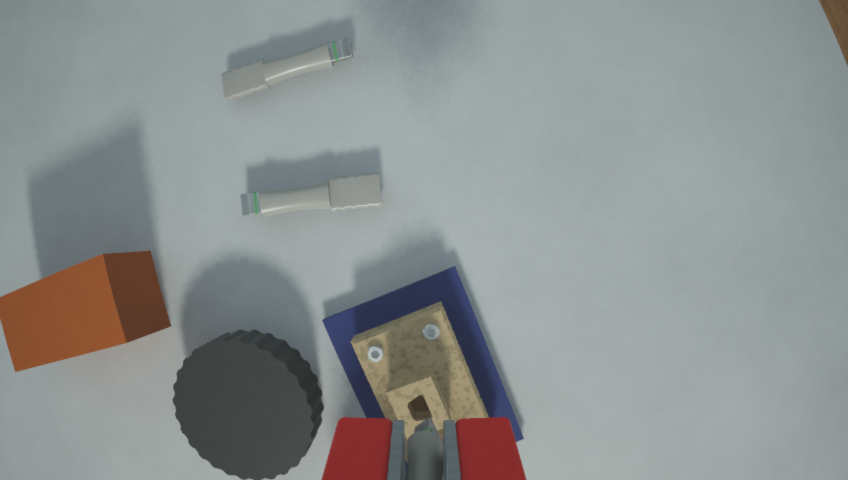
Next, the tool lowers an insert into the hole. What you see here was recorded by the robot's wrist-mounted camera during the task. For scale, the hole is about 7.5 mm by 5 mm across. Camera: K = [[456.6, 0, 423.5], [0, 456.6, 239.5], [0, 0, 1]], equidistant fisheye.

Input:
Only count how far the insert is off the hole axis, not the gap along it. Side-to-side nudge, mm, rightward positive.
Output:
-2 mm
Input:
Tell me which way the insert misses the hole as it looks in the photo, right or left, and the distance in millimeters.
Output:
Right, 2 millimeters
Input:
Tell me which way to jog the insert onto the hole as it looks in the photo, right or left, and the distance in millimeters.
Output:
Left, 2 millimeters
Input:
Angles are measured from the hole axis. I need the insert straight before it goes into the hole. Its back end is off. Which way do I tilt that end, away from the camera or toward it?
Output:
Toward the camera.
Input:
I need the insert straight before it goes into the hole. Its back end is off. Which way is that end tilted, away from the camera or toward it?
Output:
Away from the camera.
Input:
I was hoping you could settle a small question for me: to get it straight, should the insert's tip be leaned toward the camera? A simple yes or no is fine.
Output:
No
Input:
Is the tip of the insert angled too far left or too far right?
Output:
Too far right
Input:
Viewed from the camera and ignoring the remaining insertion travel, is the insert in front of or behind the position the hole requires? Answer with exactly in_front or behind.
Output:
in_front
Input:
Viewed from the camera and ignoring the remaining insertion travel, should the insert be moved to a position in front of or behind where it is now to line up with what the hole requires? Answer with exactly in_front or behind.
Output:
behind
